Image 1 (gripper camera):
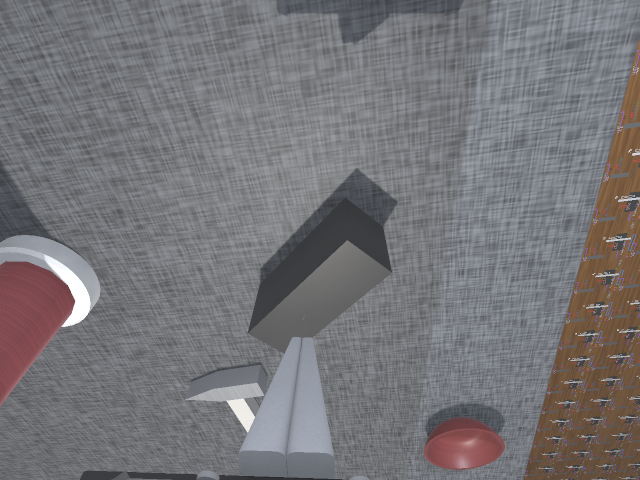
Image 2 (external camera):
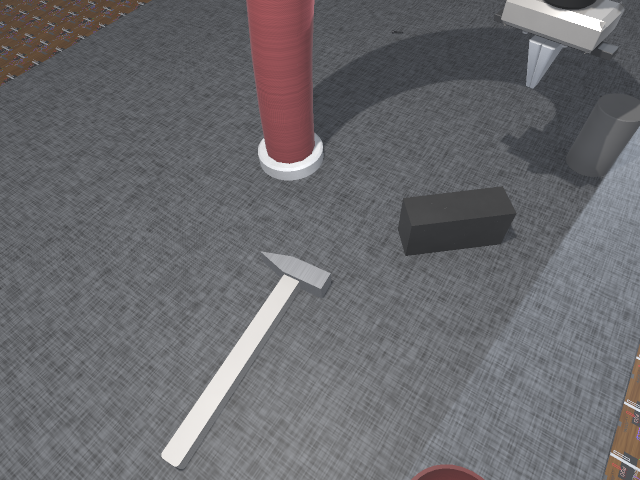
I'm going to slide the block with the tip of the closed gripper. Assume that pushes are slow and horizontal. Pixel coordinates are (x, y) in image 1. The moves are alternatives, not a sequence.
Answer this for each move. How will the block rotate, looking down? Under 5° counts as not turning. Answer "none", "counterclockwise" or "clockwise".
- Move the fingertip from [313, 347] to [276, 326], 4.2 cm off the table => clockwise
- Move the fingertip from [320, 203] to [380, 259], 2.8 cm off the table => clockwise
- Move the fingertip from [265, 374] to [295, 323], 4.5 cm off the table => none
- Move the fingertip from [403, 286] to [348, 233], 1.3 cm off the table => counterclockwise
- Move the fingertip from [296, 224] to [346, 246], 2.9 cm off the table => clockwise
